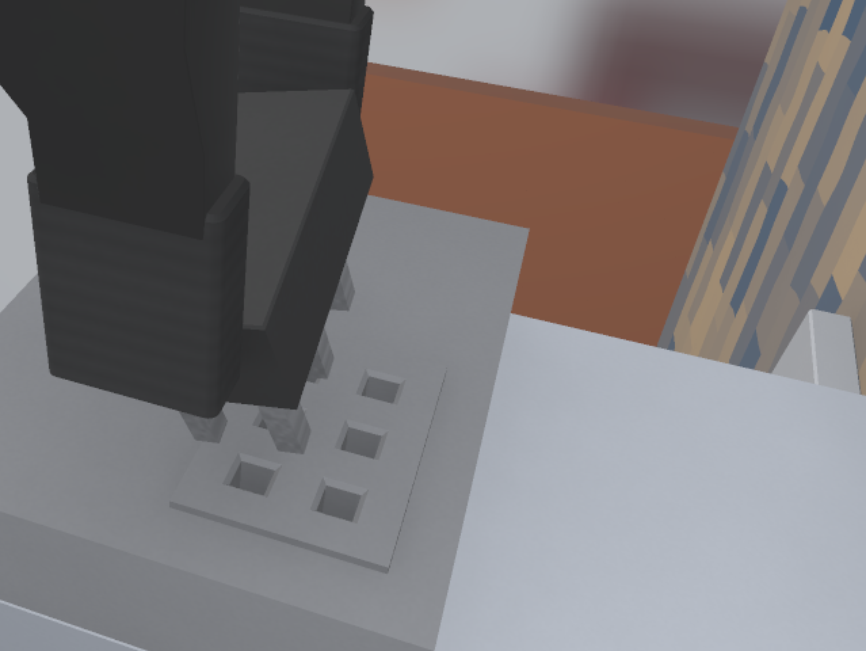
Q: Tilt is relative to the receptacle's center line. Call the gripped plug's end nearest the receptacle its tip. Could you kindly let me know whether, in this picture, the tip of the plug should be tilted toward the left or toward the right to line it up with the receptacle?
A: The tip should be tilted toward the left.
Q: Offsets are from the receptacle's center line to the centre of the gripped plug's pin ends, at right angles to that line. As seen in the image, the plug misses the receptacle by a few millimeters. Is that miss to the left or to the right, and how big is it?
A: To the left, 7 mm
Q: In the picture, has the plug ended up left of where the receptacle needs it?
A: Yes
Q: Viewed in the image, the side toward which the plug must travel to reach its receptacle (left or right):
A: Right
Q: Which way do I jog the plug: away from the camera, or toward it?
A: toward
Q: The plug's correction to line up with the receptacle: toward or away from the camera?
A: Toward
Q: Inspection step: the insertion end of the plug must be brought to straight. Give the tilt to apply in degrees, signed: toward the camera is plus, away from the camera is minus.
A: 14°
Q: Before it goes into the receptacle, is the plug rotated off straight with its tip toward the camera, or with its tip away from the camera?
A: It's rotated with its tip away from the camera.
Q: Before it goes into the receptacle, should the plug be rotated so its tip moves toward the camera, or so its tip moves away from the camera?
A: It should be rotated so its tip moves toward the camera.
